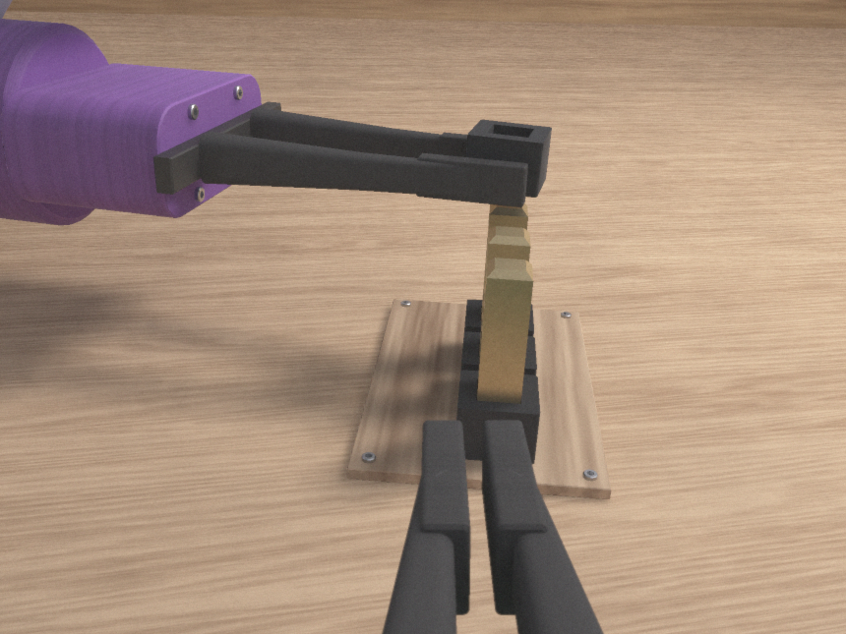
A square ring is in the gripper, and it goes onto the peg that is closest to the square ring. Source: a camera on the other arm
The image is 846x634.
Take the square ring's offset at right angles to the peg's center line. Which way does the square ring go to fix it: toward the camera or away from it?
Away from the camera, 2.6 mm.
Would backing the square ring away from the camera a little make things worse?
No
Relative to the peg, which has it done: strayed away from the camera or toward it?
toward
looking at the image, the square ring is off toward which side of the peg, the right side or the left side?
the left side
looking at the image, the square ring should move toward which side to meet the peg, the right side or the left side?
the right side
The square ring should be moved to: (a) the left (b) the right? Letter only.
b
